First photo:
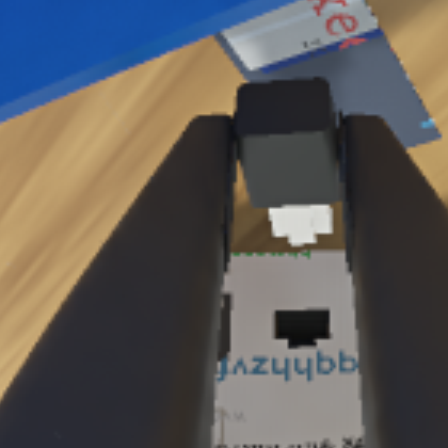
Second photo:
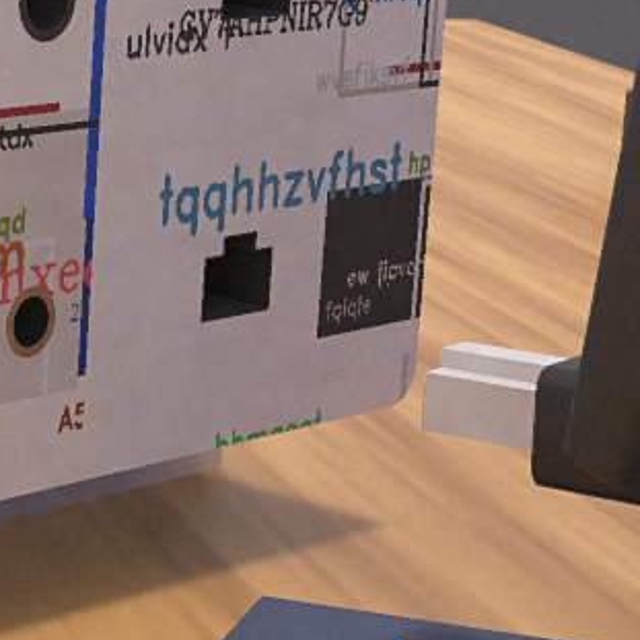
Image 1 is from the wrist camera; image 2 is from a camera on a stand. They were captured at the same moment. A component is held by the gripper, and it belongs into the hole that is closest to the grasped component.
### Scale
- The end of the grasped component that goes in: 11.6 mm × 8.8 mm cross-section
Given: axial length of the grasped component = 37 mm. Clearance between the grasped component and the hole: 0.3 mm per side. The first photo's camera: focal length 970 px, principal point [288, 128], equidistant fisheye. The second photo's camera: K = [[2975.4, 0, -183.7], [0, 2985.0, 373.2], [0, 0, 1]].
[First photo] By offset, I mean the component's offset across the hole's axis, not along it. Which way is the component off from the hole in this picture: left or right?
right
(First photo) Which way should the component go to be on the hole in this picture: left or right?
left
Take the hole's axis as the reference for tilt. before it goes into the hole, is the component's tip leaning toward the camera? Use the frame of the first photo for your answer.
no
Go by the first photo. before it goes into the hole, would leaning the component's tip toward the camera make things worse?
no
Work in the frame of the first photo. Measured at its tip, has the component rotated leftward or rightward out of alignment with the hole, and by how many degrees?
Rightward, 4.7°
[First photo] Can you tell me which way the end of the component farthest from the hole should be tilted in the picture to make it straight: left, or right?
Right
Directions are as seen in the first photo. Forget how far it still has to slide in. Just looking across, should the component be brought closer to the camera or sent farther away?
closer
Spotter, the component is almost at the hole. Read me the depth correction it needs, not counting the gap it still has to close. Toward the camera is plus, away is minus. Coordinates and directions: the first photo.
+6.8 mm
